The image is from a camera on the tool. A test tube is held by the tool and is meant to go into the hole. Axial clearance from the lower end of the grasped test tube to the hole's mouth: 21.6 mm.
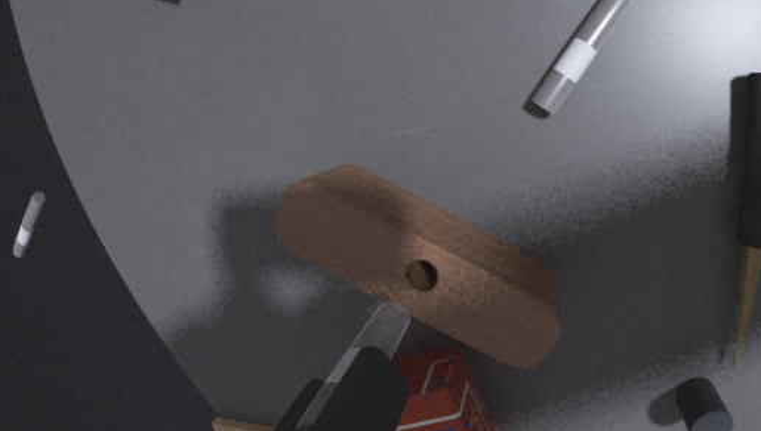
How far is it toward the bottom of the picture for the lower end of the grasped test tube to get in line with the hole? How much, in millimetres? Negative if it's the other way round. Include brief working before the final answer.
Tip at (393, 315), hole at (420, 276)
Gap along the axis ≈ 21.6 mm
Pushed straight in, it lands at (412, 286)
Its miss has a component of 9.3 px toward the bottom of the picture
Scale that way ≈ 3.08 px/mm
Offset = 9.3 / 3.08 = 3.0 mm
=> -3.0
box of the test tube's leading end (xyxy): [378, 301, 409, 330]
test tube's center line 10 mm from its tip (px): (383, 332)
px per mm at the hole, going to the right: 3.2
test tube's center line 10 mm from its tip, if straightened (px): (383, 332)
